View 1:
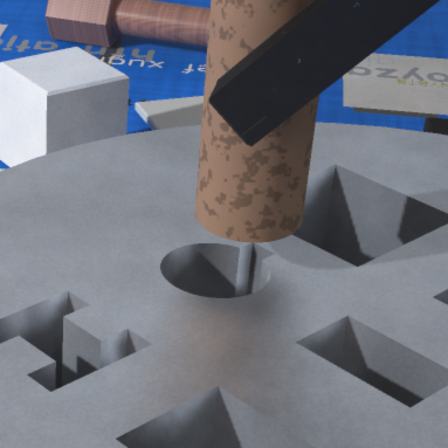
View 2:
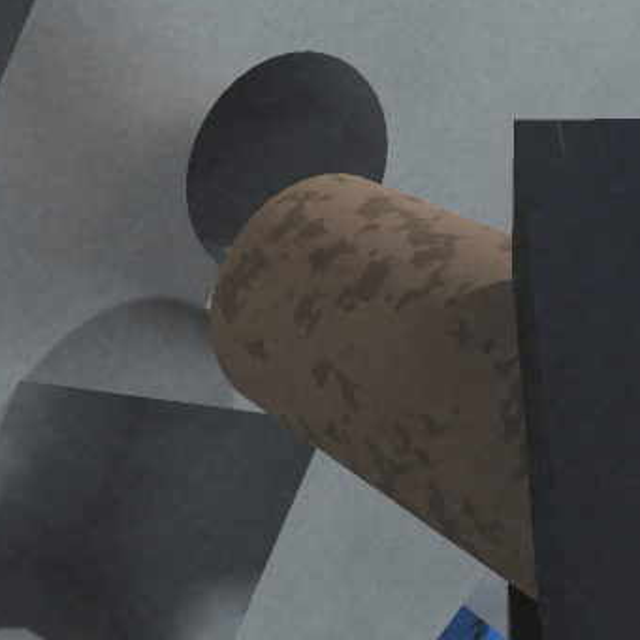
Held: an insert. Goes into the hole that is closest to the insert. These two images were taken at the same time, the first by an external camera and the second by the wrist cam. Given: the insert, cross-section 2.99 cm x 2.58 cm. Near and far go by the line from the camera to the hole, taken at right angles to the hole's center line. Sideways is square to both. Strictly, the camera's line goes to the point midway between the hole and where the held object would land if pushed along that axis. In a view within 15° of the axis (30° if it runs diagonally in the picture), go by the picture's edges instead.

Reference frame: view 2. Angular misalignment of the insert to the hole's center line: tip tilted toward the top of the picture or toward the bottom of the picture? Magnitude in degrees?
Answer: 2° down
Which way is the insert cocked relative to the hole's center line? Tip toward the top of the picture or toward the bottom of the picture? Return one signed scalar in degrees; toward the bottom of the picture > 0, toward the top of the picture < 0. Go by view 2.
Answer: 2
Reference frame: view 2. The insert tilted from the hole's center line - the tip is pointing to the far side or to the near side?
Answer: Far side
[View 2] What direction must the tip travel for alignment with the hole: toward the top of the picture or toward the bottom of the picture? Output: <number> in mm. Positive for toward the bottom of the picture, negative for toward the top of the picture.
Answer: -10.4
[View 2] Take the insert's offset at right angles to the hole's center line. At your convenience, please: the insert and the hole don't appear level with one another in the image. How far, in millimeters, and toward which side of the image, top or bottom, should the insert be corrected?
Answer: Toward the top, 10.4 mm
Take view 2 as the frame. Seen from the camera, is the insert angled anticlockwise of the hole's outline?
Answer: Yes
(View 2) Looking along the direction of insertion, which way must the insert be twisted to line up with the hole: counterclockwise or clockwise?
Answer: clockwise
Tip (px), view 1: [248, 214]
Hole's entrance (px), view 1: [215, 269]
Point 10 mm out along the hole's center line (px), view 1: [218, 233]
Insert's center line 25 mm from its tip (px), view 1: [258, 120]
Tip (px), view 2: [320, 293]
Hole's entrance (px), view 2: [294, 169]
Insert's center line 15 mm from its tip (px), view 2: [413, 343]
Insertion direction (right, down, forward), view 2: [-0.70, -0.30, 0.65]
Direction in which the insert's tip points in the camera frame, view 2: [-0.70, -0.25, 0.67]
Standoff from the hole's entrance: 11.3 mm
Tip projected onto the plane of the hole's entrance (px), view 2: [260, 257]
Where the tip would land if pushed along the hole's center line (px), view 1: [243, 255]
